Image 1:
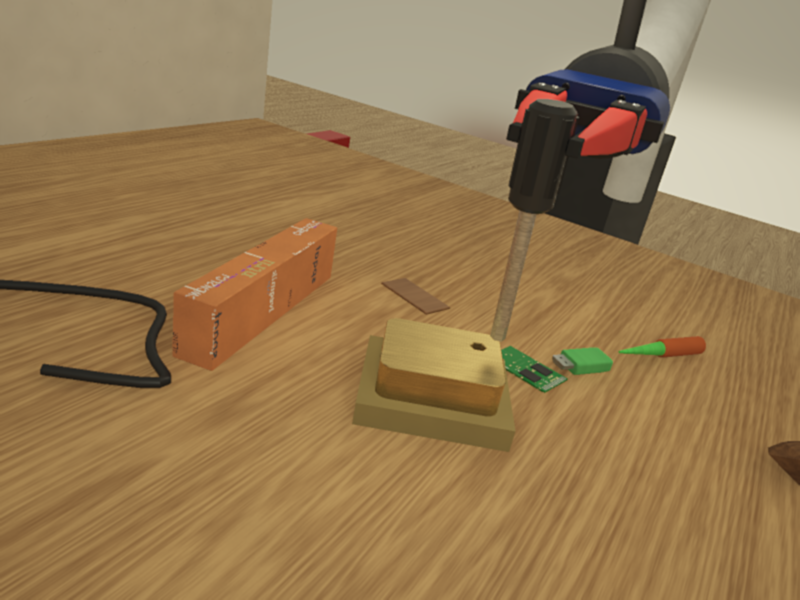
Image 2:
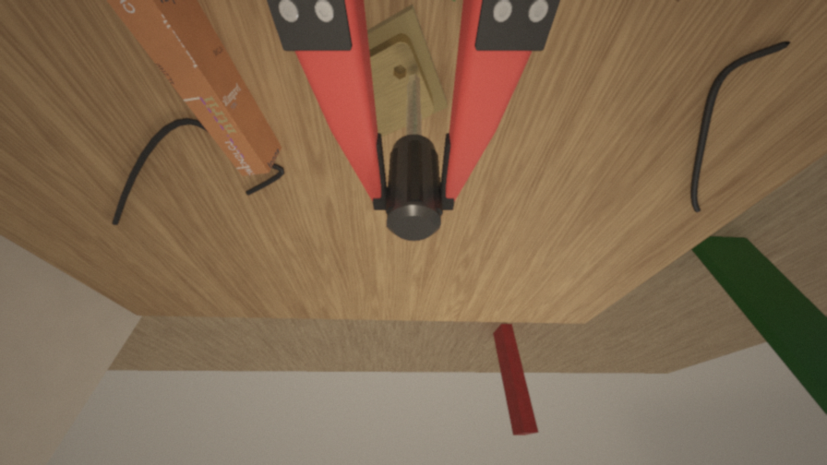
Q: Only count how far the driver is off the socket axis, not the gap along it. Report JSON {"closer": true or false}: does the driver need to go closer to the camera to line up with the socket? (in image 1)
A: {"closer": false}
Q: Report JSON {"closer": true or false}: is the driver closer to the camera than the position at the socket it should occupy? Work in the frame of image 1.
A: {"closer": true}
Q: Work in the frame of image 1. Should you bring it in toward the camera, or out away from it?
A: Out away from it
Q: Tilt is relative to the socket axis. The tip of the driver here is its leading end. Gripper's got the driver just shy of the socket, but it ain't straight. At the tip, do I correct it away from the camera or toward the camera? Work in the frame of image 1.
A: Toward
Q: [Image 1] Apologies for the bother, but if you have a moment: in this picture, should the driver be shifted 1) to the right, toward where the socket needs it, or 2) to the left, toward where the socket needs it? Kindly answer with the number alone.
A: 2
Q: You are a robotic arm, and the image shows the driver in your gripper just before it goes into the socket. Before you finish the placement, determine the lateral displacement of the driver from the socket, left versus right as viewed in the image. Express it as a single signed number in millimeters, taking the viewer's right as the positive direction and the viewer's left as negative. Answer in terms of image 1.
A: +10 mm
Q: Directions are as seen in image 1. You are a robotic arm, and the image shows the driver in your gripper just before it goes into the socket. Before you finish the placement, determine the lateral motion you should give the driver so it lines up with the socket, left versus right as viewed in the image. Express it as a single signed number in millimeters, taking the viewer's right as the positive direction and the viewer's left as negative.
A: -10 mm
